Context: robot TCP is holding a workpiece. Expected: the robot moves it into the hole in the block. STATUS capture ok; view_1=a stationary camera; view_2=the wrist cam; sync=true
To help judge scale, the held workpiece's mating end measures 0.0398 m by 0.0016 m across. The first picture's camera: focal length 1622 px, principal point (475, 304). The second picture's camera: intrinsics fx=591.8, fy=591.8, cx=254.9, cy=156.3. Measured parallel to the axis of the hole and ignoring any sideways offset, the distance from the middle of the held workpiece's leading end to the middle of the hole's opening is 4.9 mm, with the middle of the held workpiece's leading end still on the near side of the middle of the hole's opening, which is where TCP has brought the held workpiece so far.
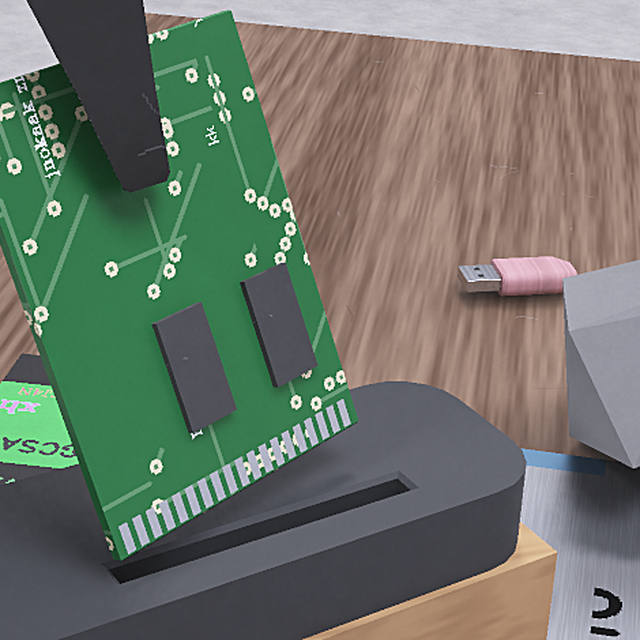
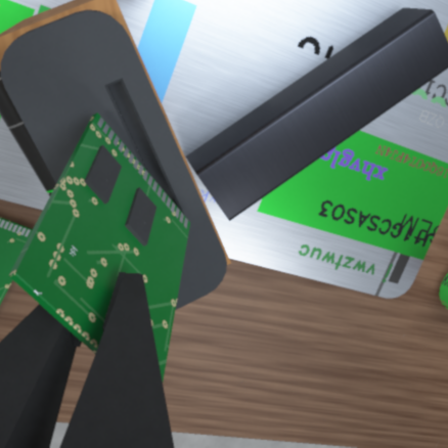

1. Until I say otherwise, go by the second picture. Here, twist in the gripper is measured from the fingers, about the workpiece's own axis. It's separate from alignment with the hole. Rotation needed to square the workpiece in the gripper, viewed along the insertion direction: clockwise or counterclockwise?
Clockwise
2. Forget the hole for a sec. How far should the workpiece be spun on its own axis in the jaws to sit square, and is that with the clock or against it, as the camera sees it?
32 degrees with the clock
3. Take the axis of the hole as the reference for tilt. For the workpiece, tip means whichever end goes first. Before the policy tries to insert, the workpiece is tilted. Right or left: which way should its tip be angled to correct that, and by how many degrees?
Left, 20 degrees
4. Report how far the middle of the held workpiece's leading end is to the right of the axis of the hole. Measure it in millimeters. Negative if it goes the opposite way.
-2
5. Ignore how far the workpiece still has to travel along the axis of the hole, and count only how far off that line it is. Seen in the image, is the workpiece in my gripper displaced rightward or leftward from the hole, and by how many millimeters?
Leftward, 2 mm
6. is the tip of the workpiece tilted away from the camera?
no
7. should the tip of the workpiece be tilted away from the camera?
yes
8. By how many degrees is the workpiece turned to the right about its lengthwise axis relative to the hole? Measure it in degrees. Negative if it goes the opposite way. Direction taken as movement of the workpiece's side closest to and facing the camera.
-13
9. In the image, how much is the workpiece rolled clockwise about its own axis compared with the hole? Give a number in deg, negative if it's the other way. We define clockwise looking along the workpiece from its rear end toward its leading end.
-13
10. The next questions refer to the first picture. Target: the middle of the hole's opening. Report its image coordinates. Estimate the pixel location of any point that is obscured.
(267, 523)
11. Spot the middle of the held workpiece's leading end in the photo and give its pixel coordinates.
(244, 487)
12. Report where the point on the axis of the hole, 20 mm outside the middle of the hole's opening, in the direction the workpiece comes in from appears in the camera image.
(271, 386)
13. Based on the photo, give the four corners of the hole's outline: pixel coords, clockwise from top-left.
(108, 565), (397, 474), (412, 486), (120, 580)
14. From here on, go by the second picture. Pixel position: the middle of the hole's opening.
(147, 155)
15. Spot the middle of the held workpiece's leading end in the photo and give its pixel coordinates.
(144, 171)
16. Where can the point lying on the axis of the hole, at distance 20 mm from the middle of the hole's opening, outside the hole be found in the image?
(156, 178)
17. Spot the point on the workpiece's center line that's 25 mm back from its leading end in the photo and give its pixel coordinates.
(124, 233)
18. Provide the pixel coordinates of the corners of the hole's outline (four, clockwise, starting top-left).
(107, 86), (120, 81), (183, 218), (171, 223)
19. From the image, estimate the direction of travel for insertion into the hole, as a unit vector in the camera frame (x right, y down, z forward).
[-0.28, -0.27, 0.92]
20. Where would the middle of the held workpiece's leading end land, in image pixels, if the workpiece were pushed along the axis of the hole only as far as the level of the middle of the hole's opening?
(142, 166)
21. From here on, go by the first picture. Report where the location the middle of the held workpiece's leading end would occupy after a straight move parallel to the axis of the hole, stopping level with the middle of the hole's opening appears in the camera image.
(243, 519)
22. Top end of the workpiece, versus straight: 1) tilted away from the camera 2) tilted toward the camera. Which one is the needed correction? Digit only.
2
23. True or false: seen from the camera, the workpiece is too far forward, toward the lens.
False
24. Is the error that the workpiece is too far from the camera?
Yes
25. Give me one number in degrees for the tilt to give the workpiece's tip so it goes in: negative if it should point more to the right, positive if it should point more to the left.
+19°
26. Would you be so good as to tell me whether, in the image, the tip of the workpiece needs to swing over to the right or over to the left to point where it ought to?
It needs to swing 19° over to the left.
